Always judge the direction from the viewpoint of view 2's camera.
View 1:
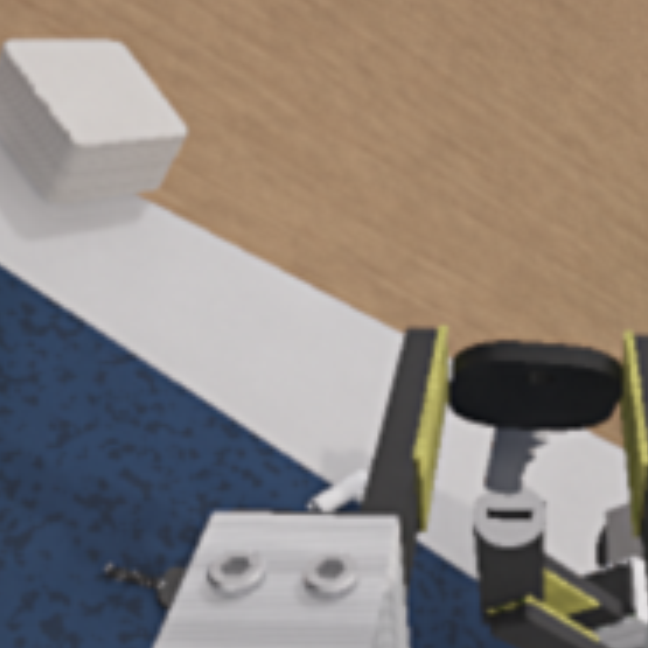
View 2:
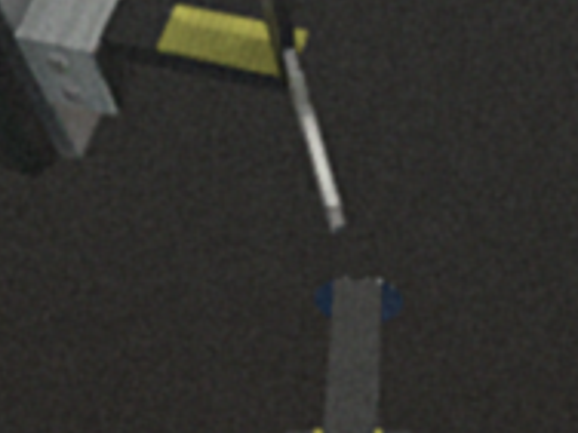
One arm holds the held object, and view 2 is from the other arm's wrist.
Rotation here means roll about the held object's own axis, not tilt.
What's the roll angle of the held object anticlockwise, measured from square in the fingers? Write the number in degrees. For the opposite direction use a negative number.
0.1
